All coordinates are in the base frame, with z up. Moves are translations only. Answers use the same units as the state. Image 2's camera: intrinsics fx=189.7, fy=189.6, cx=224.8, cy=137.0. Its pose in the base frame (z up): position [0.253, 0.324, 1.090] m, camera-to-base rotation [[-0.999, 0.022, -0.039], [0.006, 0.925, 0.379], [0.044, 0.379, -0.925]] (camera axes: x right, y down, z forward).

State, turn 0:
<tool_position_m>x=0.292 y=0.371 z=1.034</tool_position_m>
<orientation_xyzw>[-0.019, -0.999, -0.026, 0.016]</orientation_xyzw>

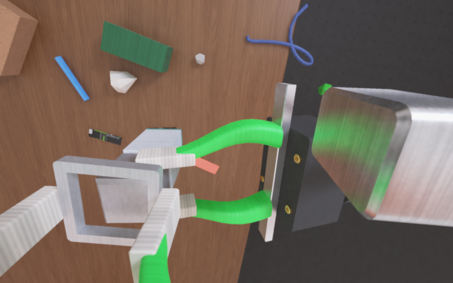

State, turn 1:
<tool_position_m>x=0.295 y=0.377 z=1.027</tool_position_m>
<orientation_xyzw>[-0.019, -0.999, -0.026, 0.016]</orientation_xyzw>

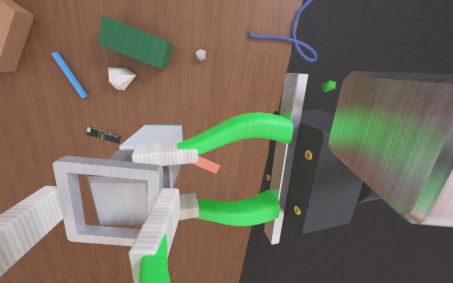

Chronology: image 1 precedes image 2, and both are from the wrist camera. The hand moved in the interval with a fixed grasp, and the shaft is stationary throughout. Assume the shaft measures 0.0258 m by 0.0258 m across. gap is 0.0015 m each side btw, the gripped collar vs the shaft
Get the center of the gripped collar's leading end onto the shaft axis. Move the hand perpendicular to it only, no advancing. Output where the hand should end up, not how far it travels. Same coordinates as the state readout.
x=0.294 y=0.380 z=1.027
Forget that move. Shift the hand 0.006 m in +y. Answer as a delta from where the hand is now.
x=0.000 y=0.006 z=0.000
